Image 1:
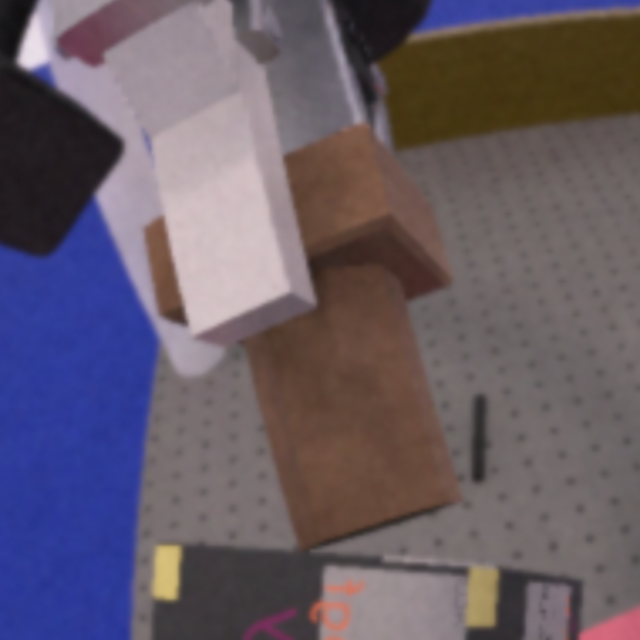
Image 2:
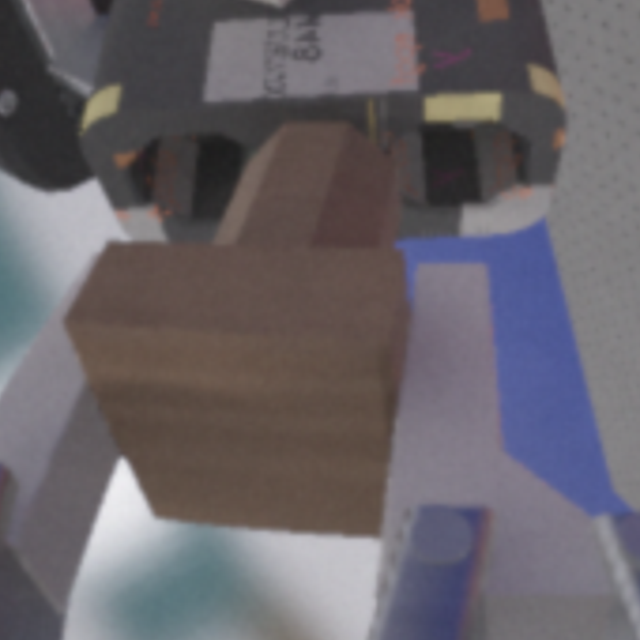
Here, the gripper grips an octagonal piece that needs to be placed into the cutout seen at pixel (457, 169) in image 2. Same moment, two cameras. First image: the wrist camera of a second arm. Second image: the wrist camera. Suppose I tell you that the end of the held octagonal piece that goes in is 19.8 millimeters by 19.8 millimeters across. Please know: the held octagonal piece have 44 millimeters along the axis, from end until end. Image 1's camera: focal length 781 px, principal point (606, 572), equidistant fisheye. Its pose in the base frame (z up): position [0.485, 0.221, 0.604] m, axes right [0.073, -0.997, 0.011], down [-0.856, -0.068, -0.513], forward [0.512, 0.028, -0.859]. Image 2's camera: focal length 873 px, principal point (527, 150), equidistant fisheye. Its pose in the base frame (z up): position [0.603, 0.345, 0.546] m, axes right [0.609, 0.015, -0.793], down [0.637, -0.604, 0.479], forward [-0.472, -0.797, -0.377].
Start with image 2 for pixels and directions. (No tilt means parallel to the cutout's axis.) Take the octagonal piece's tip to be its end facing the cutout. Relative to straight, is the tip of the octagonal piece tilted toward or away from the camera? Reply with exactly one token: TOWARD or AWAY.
AWAY

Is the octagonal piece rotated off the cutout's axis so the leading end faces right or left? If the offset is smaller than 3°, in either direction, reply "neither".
Right

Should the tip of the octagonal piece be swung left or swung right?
It should be swung left.

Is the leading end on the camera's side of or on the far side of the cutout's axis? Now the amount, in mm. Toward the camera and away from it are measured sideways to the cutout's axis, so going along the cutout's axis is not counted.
Camera's side, 4.1 mm
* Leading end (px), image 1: (382, 525)
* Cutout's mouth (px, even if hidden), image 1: (453, 570)
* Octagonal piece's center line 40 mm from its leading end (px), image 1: (303, 233)
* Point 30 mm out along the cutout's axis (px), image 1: (471, 368)
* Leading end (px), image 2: (325, 187)
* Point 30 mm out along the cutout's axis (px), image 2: (482, 366)
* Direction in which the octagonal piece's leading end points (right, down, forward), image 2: [-0.01, -0.54, 0.84]
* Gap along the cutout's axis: 4.6 mm
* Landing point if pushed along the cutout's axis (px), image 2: (325, 159)
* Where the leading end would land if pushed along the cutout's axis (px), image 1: (379, 563)
